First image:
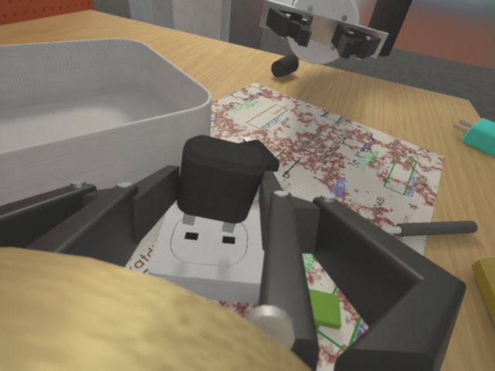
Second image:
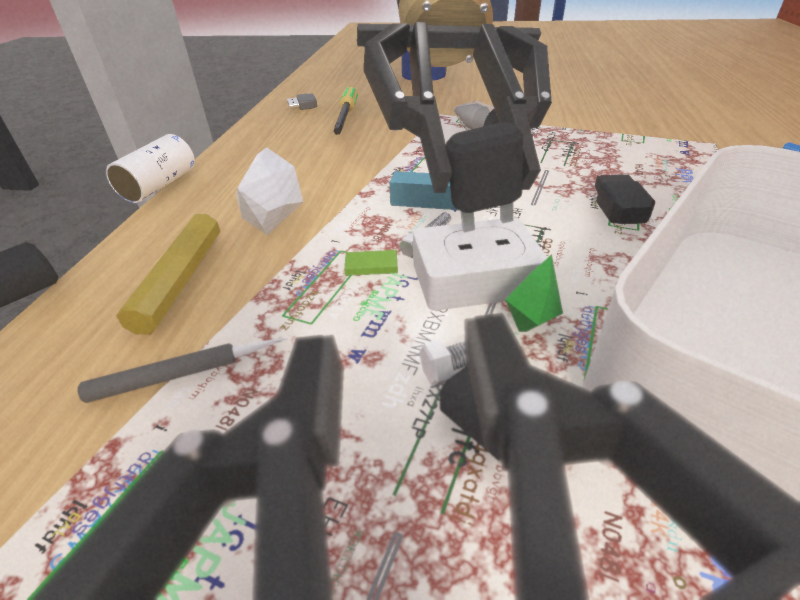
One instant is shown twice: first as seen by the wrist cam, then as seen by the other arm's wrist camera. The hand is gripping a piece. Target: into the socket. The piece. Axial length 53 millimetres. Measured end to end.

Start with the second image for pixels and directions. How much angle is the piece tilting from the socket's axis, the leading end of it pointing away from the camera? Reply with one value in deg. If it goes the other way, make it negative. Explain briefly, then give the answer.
If it were straight, the piece would be seen about 59° from end-on
It's seen about 56° from end-on
Its tail end leans 59 - 56 = 3° closer to the camera, so its leading end points farther from the camera
=> 3
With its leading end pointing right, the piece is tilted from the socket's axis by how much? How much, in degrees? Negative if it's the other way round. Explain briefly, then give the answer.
Leading end at [487, 225]
50 mm back along its center line: [483, 139]
If it were straight, that would be at [496, 136]
The difference has a component of 12.4 px left
At about 2.08 px/mm, that's 12.4 / 2.08 = 6.0 mm
Its tail end leans asin(6.0 / 50) = 7° that way, so its leading end points right
=> 7
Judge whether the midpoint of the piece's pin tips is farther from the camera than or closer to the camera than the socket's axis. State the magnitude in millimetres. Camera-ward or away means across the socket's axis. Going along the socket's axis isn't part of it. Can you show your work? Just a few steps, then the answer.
The second image: leading end at [487, 225], socket at [484, 244]
The first image: leading end at [208, 226], socket at [210, 238]
Let g be the gap along the axis, d the offset away from the second image's camera, and s the offset to the right in the second image
s ≈ 1.0 mm
In the second image it looks 10.5 mm out along the axis: 0.84 g + 0.54 d = 10.5
In the first image it looks 6.4 mm out along the axis: 0.59 g - 0.72 d + 0.36 s = 6.4
Solving: g = 11.7 mm, d = 1.2 mm
=> 1.2 mm farther
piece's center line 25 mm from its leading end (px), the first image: [215, 195]
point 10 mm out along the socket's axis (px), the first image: [210, 227]
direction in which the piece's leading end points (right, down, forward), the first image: [-0.25, 0.72, 0.65]
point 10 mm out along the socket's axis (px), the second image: [485, 229]
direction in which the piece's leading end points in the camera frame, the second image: [0.16, 0.74, 0.66]
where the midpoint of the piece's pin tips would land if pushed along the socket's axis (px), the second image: [485, 243]
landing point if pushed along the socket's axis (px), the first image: [207, 238]
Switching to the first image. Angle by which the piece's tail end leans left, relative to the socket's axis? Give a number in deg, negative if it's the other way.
-8
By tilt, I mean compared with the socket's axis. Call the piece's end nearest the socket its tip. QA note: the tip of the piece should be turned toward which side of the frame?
Right
